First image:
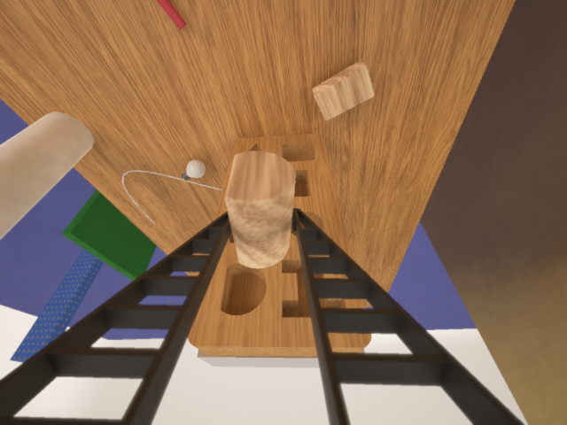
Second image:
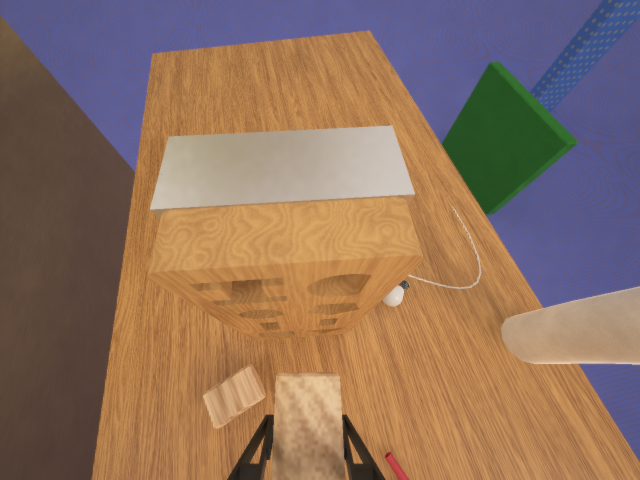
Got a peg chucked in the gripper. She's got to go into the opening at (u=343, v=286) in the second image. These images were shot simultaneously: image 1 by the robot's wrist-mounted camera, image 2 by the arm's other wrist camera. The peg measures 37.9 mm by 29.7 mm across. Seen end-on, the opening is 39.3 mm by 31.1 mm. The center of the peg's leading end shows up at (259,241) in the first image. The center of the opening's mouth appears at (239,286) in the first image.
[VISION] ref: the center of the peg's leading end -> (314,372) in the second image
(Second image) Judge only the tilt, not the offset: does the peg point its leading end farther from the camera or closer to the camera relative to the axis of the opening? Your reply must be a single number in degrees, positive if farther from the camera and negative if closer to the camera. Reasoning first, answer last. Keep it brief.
Leading end at (314,372)
30 mm back along its center line: (315,449)
If it were straight, that would be at (320,449)
The difference has a component of 0.1 px farther from the camera
At about 0.63 px/mm, that's 0.1 / 0.63 = 0.2 mm
Its rear end leans asin(0.2 / 30) = 0° that way
=> 0
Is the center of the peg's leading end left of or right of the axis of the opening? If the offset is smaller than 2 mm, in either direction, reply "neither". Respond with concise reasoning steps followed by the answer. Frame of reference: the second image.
Leading end at (314,372), opening at (343,286)
Gap along the axis ≈ 38.9 mm
Pushed straight in, it lands at (308,295)
Its miss has a component of 35.3 px left
Scale that way ≈ 1.83 px/mm
Offset = 35.3 / 1.83 = 19.3 mm
=> left
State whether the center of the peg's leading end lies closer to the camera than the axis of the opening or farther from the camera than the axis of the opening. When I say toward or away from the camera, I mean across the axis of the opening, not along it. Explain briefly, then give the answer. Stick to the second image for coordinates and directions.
The second image: leading end at (314,372), opening at (343,286)
The first image: leading end at (259,241), opening at (239,286)
Let g be the gap along the axis, d the offset away from the second image's camera, and s the offset to the right in the second image
s ≈ -19.3 mm
In the second image it looks 39.9 mm out along the axis: 0.96 g + 0.27 d + 0.02 s = 39.9
In the first image it looks 18.8 mm out along the axis: 0.44 g + 0.83 d + 0.35 s = 18.8
Solving: g = 39.1 mm, d = 10.0 mm
=> farther
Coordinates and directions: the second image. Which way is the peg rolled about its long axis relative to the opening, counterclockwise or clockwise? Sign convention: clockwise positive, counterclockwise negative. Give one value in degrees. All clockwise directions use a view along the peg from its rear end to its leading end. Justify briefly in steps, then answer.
Across its leading end, its midline runs from (286,372) to (341,372)
Matched to the opening, that would run from (286,372) to (341,372)
So it's rolled about 0°
=> 0
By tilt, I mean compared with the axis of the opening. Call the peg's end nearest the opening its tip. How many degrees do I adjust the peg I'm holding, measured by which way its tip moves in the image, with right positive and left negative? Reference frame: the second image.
-4°
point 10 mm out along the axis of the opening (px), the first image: (237,280)
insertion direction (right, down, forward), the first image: [0.08, 0.67, 0.74]
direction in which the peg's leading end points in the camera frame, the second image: [0.00, -0.89, 0.46]
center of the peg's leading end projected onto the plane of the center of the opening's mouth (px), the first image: (265,270)
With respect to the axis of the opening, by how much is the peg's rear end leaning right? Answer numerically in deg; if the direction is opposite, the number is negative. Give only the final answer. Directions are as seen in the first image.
4
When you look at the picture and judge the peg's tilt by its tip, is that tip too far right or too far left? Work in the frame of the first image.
The tip is too far left.
